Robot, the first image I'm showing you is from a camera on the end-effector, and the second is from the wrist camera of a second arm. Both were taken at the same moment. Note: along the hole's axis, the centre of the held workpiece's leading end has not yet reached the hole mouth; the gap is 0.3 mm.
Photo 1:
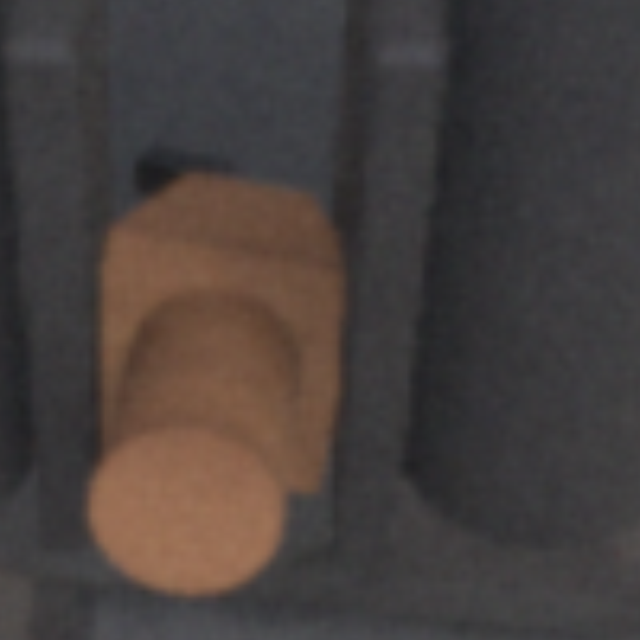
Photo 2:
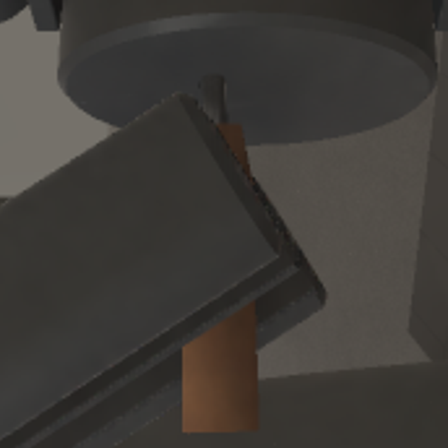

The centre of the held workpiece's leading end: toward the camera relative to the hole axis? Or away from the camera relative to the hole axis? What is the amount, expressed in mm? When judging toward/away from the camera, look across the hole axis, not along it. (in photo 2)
Toward, 3.1 mm

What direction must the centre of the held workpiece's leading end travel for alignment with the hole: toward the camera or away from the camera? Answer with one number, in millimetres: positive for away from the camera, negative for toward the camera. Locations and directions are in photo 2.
3.1

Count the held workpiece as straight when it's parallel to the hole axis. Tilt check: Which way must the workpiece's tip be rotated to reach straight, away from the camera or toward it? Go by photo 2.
The tip must be rotated 4° away from the camera.

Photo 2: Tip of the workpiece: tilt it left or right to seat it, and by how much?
Right by 2°

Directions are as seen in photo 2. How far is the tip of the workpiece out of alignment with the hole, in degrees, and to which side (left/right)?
2 degrees, left

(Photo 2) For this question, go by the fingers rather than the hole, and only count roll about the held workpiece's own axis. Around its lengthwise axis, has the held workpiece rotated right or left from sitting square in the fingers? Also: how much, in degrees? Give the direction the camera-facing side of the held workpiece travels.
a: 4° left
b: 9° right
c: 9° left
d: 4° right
b

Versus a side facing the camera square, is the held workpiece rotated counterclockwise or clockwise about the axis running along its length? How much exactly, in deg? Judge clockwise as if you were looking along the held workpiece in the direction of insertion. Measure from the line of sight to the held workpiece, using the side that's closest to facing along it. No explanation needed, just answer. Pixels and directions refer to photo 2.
Counterclockwise, 4°

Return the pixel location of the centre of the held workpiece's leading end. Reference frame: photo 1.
(249, 197)

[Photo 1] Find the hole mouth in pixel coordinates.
(184, 179)

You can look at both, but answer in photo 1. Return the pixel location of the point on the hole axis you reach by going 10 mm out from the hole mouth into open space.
(180, 256)

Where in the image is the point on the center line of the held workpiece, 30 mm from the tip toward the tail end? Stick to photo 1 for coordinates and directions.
(191, 485)

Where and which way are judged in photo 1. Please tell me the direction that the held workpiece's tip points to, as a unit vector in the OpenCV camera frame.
[0.07, -0.44, 0.89]

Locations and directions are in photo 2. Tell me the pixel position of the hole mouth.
(213, 87)

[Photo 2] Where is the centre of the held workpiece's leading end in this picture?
(213, 80)

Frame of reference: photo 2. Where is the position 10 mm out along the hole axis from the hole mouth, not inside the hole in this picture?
(211, 184)

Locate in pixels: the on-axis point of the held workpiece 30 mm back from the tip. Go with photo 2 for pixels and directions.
(220, 404)

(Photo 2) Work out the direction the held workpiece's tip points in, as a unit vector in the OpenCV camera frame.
[-0.03, -0.93, 0.36]

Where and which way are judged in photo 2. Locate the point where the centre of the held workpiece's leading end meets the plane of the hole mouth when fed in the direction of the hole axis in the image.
(213, 77)

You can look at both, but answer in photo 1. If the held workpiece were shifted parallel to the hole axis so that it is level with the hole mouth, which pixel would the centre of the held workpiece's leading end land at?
(249, 195)

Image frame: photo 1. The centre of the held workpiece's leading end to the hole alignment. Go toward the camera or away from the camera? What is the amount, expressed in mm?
Toward, 0.7 mm
